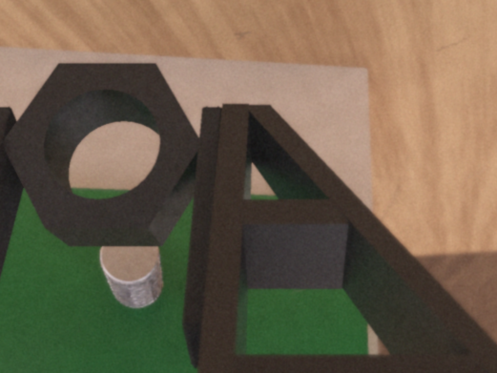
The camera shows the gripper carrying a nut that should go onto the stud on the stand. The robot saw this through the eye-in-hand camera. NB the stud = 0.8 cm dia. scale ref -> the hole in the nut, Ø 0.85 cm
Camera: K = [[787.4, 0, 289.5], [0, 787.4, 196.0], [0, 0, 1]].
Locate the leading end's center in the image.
(120, 170)
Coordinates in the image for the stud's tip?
(129, 254)
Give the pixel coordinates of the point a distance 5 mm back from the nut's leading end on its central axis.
(107, 150)
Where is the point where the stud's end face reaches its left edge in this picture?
(100, 253)
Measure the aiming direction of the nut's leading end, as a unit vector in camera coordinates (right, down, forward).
[0.00, 0.26, 0.96]
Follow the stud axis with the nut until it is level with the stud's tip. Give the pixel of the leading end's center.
(144, 279)
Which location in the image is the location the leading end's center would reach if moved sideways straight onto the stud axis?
(97, 132)
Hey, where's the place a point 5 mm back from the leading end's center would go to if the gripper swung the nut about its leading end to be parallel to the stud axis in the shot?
(116, 147)
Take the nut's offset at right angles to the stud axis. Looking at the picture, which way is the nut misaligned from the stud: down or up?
Down
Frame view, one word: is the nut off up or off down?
down
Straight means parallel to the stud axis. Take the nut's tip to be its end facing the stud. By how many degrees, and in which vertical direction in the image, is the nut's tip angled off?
3° up
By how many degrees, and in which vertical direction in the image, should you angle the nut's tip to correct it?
3° down
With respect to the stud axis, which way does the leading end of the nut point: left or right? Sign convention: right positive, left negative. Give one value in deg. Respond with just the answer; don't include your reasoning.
+7
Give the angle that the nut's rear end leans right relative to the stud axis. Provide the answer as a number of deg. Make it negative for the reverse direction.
-7
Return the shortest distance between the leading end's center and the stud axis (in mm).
3.9 mm
